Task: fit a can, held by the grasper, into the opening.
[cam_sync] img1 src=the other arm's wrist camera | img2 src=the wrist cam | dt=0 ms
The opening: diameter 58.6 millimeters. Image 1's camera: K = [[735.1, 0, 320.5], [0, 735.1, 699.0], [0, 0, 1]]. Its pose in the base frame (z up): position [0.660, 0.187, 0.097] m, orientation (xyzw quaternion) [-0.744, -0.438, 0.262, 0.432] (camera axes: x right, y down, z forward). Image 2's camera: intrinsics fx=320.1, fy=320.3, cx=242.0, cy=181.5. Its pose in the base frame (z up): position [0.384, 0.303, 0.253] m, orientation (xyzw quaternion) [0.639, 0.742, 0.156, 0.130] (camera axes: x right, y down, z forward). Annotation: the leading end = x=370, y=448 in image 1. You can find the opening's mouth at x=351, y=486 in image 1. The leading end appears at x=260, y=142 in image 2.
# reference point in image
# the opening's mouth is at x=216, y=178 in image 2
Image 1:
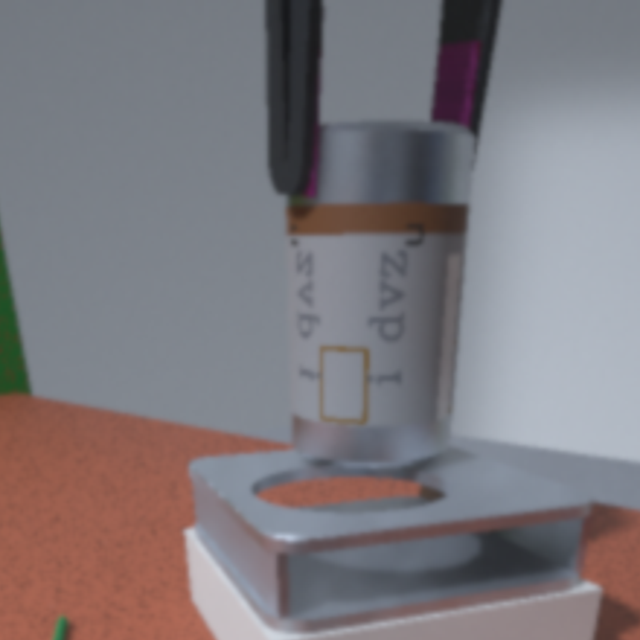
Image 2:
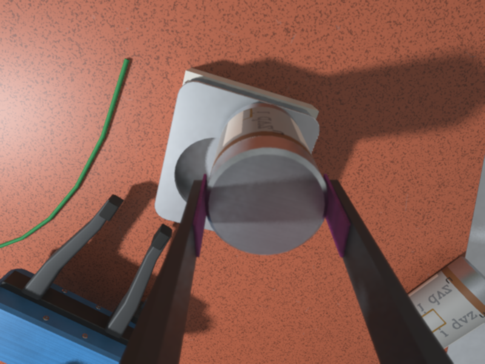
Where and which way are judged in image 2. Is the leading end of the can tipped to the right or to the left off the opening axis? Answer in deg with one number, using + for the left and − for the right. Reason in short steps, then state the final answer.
Leading end at x=260, y=142
50 mm back along its center line: x=263, y=173
If it were straight, that would be at x=266, y=170
The difference has a component of 2.7 px to the left
At about 1.93 px/mm, that's 2.7 / 1.93 = 1.4 mm
Its tail end leans asin(1.4 / 50) = 2° that way, so its leading end points to the right
Answer: -2
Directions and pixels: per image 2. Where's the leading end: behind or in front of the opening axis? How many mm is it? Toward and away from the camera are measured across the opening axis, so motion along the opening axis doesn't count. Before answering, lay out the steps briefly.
Image 2: leading end at x=260, y=142, opening at x=216, y=178
Image 1: leading end at x=370, y=448, opening at x=351, y=486
Let g be the gap along the axis, d the offset away from image 2's camera, and s the offset to the right in image 2
s ≈ 29.6 mm
In image 2 it looks -28.3 mm out along the axis: 0.39 g + 0.91 d - 0.15 s = -28.3
In image 1 it looks 12.2 mm out along the axis: 0.97 g - 0.18 d + 0.14 s = 12.2
Solving: g = 3.2 mm, d = -27.6 mm
Answer: 27.6 mm in front
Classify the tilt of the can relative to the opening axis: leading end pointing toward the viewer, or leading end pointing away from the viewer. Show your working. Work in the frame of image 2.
If it were straight, the can would be seen about 17° from end-on
It's seen about 19° from end-on
Its tail end leans 19 - 17 = 2° away from the viewer, so its leading end points toward the viewer
Answer: Toward
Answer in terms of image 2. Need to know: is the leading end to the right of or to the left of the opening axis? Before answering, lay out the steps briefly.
Leading end at x=260, y=142, opening at x=216, y=178
Gap along the axis ≈ 3.2 mm
Pushed straight in, it lands at x=260, y=141
Its miss has a component of 43.2 px to the right
Scale that way ≈ 1.46 px/mm
Offset = 43.2 / 1.46 = 29.6 mm
Answer: Right
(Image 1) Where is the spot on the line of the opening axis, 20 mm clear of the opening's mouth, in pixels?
x=351, y=413
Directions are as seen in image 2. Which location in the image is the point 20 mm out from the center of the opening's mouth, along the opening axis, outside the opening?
x=214, y=190
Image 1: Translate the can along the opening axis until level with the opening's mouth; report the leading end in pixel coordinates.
x=370, y=458
